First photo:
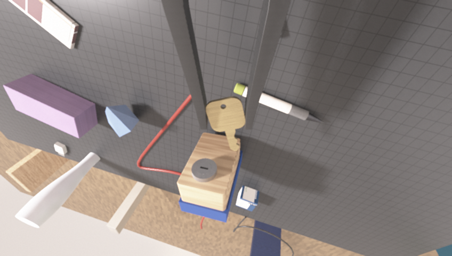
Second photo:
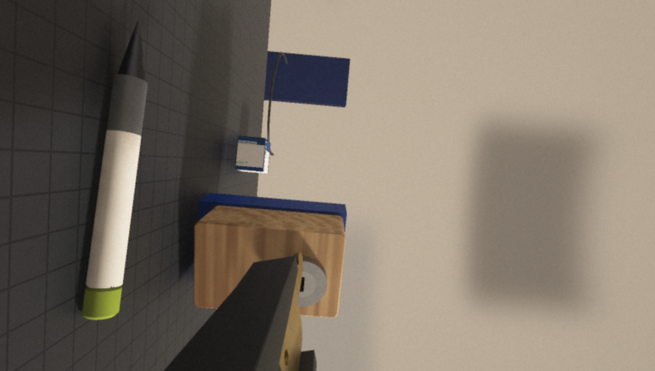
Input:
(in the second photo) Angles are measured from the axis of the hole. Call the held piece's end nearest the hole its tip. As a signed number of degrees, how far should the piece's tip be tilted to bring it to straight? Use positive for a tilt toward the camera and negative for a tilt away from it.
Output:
-14°

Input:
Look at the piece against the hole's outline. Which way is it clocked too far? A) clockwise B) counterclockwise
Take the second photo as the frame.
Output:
B

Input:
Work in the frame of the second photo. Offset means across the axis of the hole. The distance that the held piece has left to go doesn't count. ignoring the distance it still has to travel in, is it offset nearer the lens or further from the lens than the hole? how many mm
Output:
nearer the lens, 29.4 mm
